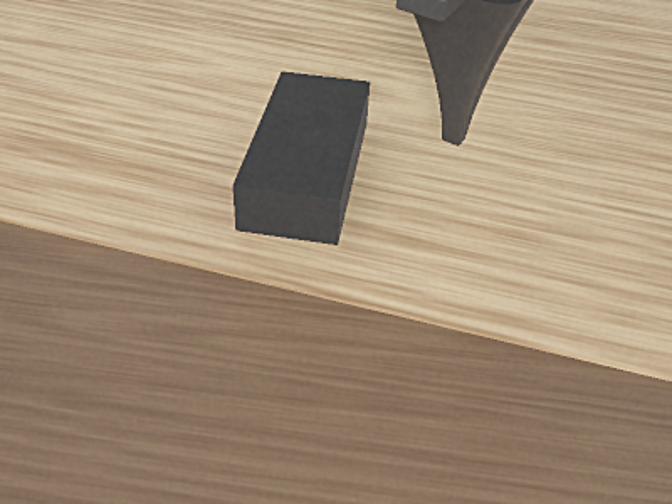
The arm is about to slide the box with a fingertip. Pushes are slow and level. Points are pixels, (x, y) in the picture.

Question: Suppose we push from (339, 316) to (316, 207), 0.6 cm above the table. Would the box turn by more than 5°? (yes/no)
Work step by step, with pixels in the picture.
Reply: In the picture, it goes mostly up.
The center of mass is at (307, 151). Projected to the push's height, it's at (307, 161).
The push's line passes through the center of mass.
Pushing up, through the center of mass, slides it with almost no turn.
Answer: no
